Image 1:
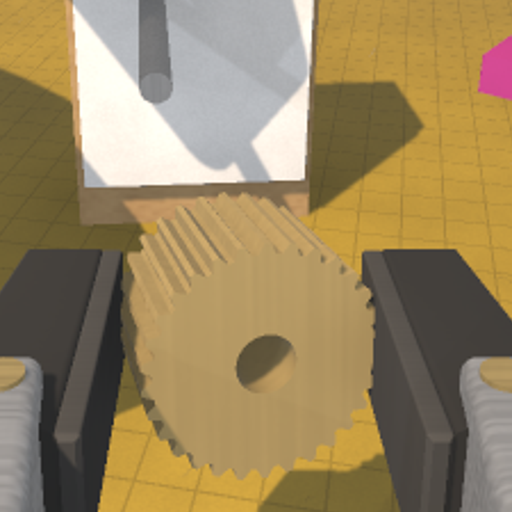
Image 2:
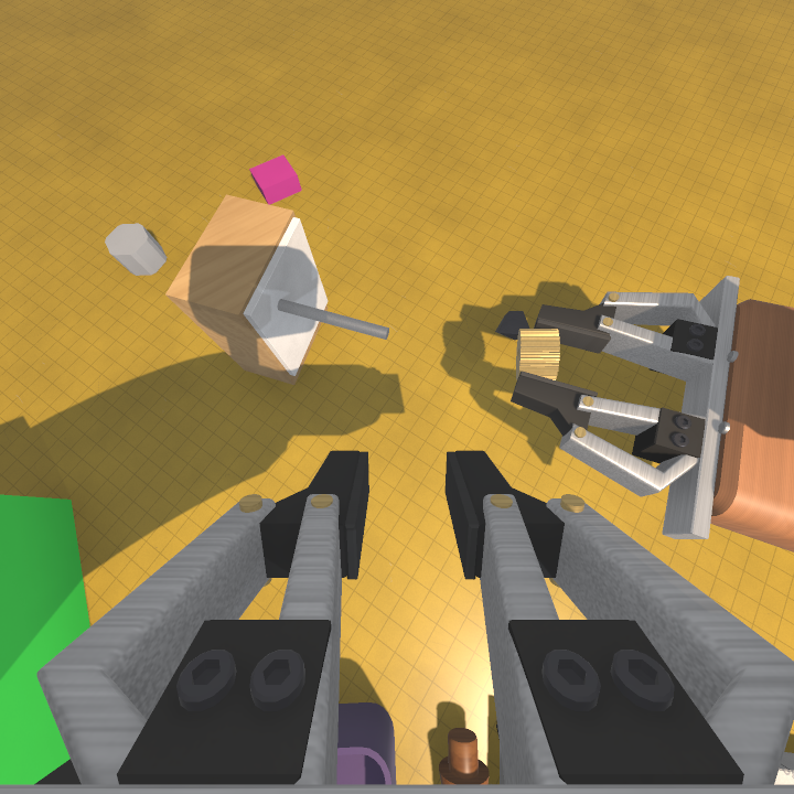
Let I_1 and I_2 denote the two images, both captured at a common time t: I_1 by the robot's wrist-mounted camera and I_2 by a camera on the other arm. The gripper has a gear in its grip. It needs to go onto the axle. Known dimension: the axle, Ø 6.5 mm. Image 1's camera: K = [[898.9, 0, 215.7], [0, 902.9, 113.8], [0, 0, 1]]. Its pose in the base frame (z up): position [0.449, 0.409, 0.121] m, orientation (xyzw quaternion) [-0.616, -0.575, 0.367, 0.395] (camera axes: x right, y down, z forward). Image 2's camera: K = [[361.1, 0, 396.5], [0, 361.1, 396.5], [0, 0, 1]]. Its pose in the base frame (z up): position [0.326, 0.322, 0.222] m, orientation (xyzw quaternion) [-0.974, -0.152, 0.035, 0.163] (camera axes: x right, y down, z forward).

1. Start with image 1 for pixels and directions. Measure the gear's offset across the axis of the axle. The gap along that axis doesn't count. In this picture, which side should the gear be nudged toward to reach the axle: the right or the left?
It should be nudged toward the left.
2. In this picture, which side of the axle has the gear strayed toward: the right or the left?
It has strayed toward the right.
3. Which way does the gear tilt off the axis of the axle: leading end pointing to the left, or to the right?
left
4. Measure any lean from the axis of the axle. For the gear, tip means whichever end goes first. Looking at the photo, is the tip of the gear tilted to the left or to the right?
To the left.
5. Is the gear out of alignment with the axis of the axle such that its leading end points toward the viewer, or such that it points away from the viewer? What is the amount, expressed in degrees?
away, 11 degrees
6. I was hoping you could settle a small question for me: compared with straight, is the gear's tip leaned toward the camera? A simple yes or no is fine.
No
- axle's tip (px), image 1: (156, 88)
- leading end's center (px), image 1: (222, 297)
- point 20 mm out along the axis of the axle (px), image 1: (158, 134)
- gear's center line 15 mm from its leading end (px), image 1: (259, 353)
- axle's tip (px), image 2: (387, 333)
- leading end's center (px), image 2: (518, 355)
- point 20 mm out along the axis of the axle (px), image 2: (424, 343)
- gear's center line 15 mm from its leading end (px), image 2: (549, 356)
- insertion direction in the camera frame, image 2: [-0.95, -0.28, 0.12]
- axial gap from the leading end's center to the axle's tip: 67.9 mm
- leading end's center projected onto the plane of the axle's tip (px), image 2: (391, 321)
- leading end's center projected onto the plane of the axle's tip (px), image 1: (192, 84)
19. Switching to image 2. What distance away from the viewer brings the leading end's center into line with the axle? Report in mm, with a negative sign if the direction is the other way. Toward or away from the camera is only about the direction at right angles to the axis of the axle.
-2.8
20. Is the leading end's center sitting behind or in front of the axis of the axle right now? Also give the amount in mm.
behind, 2.8 mm
